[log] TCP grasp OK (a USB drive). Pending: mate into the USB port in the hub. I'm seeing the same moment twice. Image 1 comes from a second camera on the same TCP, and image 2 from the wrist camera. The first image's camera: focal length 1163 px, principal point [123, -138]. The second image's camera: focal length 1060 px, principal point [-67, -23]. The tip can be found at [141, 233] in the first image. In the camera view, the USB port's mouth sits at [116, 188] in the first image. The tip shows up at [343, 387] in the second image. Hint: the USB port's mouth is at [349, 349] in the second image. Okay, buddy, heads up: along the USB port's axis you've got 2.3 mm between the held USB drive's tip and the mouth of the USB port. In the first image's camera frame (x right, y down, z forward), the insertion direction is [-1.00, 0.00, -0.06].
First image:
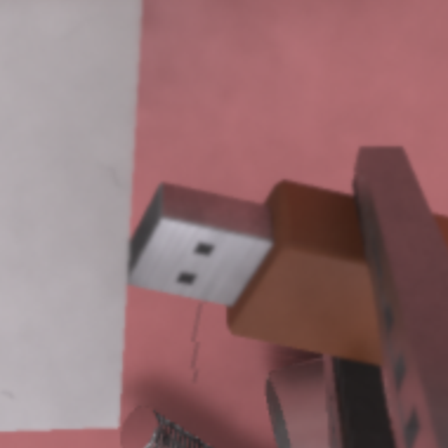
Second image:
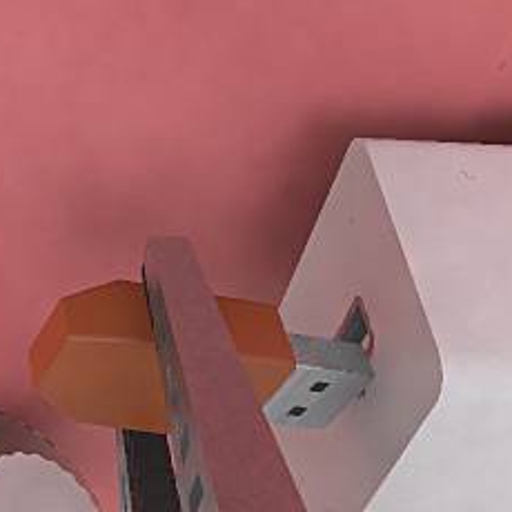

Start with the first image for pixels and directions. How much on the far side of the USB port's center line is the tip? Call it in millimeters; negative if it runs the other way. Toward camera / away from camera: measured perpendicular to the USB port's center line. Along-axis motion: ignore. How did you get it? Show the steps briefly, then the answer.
The first image: tip at [141, 233], USB port at [116, 188]
The second image: tip at [343, 387], USB port at [349, 349]
Let g be the gap along the axis, d the offset away from the first image's camera, and s the offset downward in the first image
s ≈ 4.5 mm
In the first image it looks 2.5 mm out along the axis: 1.0 g - 0.05 d = 2.5
In the second image it looks 4.4 mm across the axis (down is positive): -0.94 d + 0.33 s = 4.4
Solving: g = 2.3 mm, d = -3.1 mm
=> -3.1

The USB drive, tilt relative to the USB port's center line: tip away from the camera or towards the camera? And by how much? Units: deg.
towards, 10°

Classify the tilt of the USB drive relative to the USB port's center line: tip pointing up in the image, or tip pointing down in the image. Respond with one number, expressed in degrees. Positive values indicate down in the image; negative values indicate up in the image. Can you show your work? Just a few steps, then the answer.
Tip at [141, 233]
20 mm back along its center line: [324, 272]
If it were straight, that would be at [335, 228]
The difference has a component of 44.5 px down in the image
At about 10.19 px/mm, that's 44.5 / 10.19 = 4.4 mm
Its tail end leans asin(4.4 / 20) = 13° that way, so its tip points up in the image
=> -13

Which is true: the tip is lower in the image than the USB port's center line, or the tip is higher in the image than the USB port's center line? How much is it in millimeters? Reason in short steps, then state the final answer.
Tip at [141, 233], USB port at [116, 188]
Gap along the axis ≈ 2.3 mm
Pushed straight in, it lands at [118, 233]
Its miss has a component of 45.7 px down in the image
Scale that way ≈ 10.09 px/mm
Offset = 45.7 / 10.09 = 4.5 mm
=> lower, 4.5 mm

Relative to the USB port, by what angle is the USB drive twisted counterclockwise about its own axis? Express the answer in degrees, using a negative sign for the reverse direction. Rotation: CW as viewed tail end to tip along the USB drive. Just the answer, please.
3
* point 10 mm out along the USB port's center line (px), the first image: [210, 186]
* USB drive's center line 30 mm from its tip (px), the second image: [114, 354]
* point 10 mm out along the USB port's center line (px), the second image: [269, 345]
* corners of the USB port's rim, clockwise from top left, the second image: [359, 302], [370, 341], [340, 395], [330, 357]
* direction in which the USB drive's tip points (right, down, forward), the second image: [0.95, 0.21, 0.21]
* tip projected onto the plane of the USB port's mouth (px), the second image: [362, 389]

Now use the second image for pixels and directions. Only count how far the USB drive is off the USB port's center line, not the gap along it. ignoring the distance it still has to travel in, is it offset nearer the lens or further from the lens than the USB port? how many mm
nearer the lens, 3.2 mm

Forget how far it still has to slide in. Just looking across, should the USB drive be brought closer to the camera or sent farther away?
farther away
